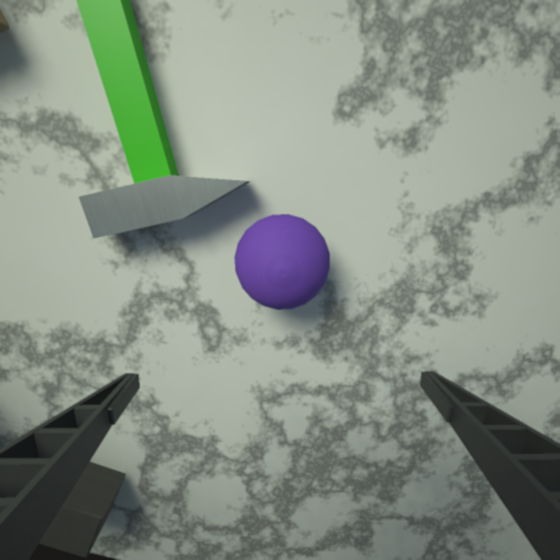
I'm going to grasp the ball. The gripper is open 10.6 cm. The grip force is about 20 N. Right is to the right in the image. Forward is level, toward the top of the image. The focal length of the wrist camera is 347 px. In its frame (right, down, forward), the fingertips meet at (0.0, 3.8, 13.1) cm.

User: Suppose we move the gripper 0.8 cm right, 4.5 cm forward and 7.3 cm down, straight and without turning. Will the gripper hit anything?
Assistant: No

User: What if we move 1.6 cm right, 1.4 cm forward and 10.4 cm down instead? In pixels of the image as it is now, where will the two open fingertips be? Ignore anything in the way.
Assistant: (222, 276) and (383, 276)

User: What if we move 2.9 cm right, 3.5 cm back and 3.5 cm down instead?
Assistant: (231, 404) and (441, 402)

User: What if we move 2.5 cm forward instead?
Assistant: (132, 318) and (426, 317)

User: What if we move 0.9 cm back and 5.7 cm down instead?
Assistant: (181, 338) and (376, 337)

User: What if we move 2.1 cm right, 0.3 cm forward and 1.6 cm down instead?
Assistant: (204, 353) and (454, 352)

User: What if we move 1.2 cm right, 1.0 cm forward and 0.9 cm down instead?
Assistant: (176, 344) and (443, 343)
